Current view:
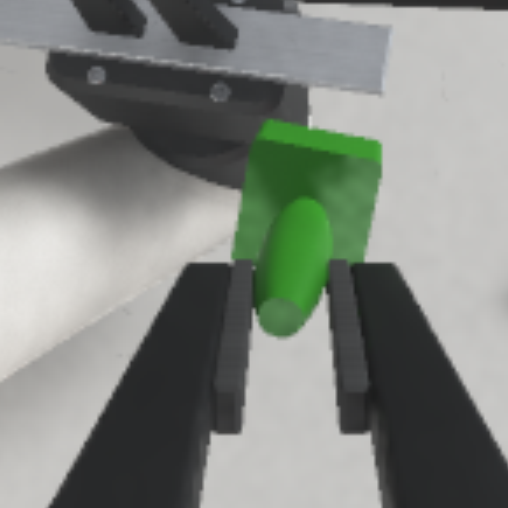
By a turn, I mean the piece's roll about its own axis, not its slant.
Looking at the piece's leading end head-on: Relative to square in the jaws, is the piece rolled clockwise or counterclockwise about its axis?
Counterclockwise
